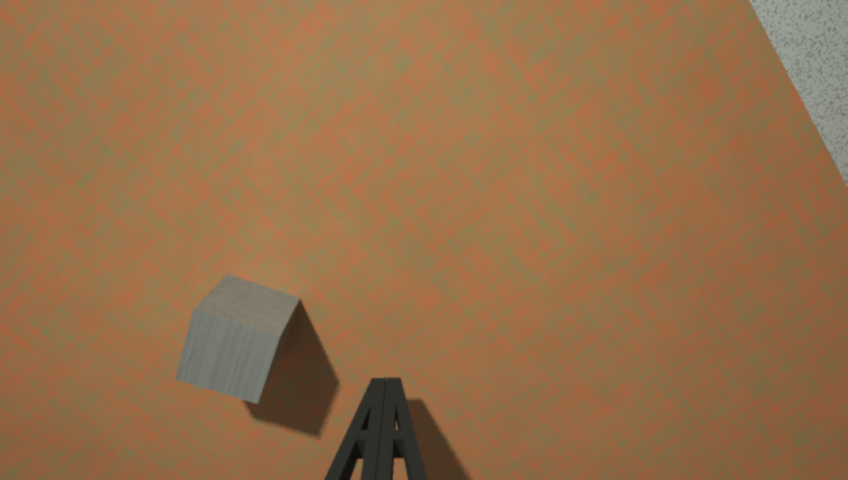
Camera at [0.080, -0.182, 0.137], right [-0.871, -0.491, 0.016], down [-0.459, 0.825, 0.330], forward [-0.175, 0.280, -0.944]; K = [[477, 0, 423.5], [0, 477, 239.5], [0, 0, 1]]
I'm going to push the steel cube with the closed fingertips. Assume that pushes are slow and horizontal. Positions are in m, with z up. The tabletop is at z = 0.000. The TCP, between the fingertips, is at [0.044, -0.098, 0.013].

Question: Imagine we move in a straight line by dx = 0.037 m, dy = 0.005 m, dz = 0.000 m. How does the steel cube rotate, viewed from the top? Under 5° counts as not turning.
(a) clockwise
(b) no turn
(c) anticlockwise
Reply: b

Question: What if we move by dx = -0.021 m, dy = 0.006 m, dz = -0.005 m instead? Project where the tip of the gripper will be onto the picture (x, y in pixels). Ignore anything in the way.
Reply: [436, 413]

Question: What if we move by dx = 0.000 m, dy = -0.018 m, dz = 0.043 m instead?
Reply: [415, 444]

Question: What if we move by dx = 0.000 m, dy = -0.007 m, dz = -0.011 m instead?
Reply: [399, 346]

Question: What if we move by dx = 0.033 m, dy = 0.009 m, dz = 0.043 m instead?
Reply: [217, 476]
